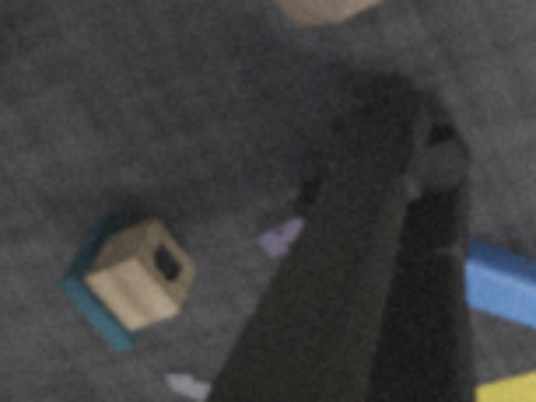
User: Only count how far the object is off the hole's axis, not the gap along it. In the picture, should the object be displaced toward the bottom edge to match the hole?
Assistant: No

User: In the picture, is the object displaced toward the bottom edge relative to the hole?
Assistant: Yes

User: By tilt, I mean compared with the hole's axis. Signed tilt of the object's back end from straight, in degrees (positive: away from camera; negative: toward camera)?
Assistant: +2.5°

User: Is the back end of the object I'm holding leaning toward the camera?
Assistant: No.

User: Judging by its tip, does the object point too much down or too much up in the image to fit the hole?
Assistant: down

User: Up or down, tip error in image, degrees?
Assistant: Down 2.0°

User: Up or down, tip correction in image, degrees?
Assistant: Up 2.0°
